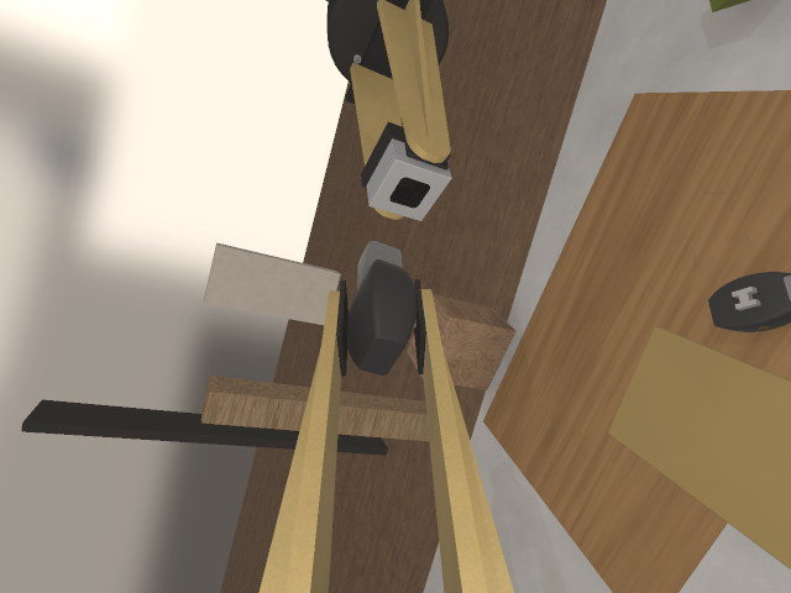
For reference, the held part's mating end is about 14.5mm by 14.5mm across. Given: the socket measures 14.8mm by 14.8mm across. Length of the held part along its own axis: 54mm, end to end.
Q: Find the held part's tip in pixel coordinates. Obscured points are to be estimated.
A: x=379, y=257

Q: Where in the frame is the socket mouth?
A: x=409, y=193

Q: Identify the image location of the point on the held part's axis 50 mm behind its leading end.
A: x=381, y=348

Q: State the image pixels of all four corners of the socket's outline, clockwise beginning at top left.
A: x=402, y=175, x=432, y=185, x=416, y=209, x=387, y=200

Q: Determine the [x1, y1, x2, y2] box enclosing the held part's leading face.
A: [357, 239, 401, 274]

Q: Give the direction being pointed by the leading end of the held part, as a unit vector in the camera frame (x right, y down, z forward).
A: [-0.04, -0.66, 0.75]

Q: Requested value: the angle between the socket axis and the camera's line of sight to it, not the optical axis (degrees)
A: 42 degrees

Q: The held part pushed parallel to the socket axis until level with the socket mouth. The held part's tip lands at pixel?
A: x=372, y=204

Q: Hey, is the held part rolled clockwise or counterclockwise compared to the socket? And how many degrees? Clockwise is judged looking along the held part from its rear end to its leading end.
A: counterclockwise, 1 degree

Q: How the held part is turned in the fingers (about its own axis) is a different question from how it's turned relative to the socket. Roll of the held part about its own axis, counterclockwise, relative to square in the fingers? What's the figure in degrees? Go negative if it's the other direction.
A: -24

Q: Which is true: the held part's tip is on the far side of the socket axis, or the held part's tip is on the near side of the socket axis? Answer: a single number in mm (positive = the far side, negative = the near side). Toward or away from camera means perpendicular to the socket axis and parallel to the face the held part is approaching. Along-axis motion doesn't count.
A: +3.2

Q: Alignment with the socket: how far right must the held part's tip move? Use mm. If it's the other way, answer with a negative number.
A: +17.1

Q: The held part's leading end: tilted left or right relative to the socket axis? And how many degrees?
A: right, 3 degrees

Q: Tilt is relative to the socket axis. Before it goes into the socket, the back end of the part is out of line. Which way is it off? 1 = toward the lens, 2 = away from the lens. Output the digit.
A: 1

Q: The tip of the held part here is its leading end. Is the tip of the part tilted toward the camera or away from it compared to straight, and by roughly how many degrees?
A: Away from the camera, 13°
